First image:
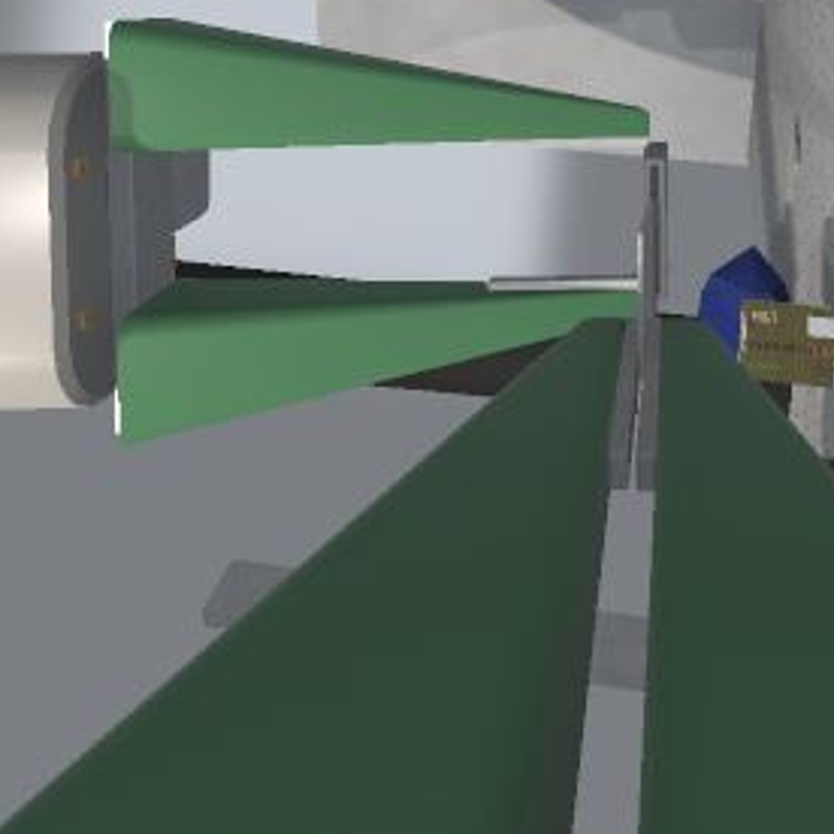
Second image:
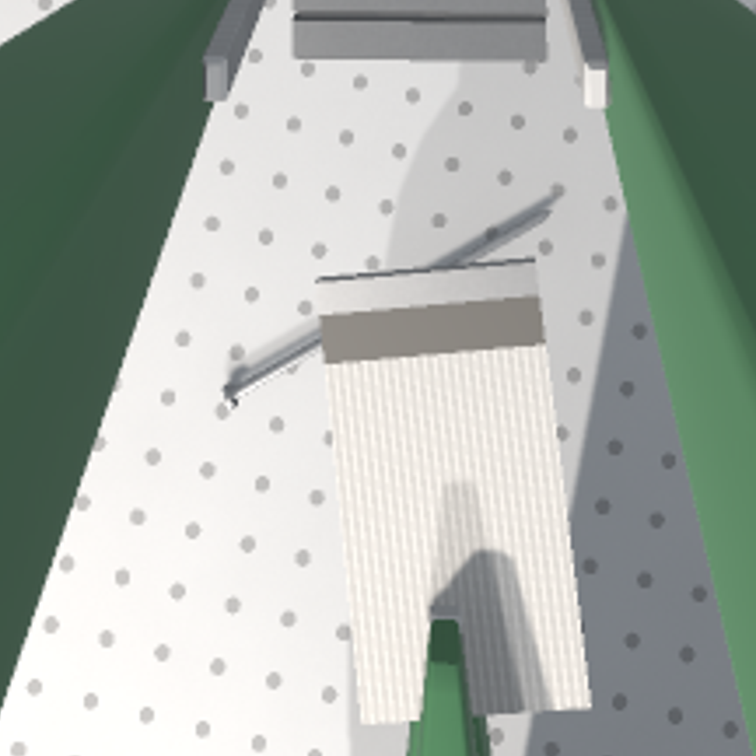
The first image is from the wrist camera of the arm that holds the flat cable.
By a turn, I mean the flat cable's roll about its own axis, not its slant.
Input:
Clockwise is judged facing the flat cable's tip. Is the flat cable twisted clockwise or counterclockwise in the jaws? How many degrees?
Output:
0°
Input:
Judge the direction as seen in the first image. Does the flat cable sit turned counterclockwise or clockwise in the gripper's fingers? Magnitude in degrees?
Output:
0°
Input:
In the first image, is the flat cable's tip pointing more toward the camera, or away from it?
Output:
away
